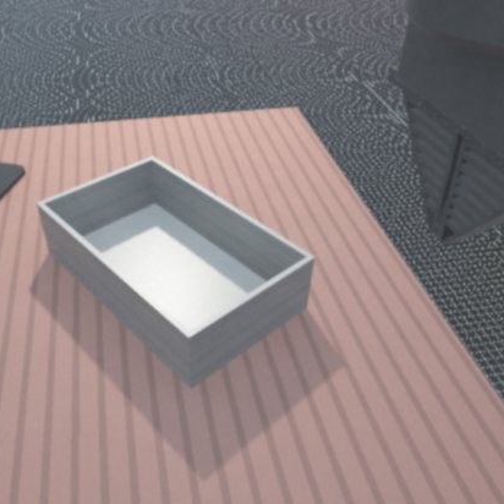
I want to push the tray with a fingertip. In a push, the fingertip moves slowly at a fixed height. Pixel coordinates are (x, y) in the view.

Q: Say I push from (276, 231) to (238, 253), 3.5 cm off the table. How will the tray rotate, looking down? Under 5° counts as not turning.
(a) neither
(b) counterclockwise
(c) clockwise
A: c
